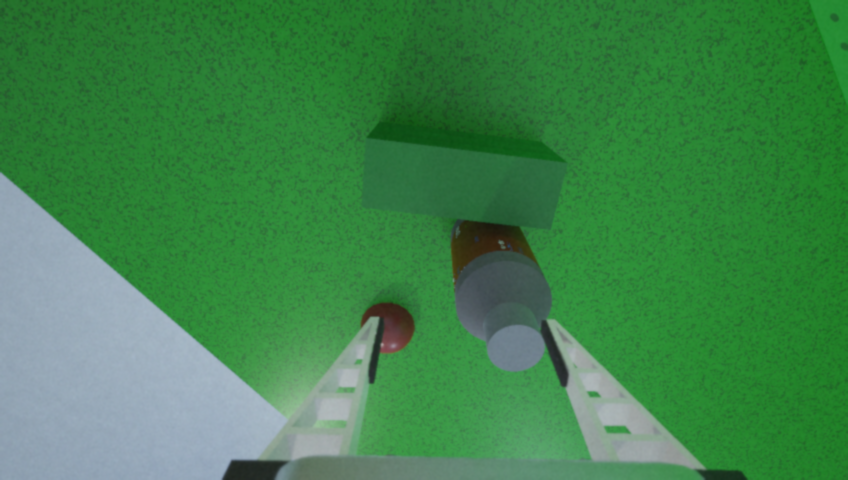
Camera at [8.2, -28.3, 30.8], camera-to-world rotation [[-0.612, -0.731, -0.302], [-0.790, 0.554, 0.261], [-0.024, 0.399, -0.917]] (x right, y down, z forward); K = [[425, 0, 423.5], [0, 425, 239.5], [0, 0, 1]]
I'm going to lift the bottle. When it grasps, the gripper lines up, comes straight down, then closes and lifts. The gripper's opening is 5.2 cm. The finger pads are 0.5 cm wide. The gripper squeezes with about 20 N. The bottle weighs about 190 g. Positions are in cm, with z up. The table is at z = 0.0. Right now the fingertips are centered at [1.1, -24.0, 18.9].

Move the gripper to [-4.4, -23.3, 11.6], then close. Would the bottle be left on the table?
No

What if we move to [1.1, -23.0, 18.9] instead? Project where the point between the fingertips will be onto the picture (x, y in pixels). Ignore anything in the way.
[437, 339]

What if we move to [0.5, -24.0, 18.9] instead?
[471, 334]

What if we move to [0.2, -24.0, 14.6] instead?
[467, 278]

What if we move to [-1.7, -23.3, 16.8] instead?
[485, 348]
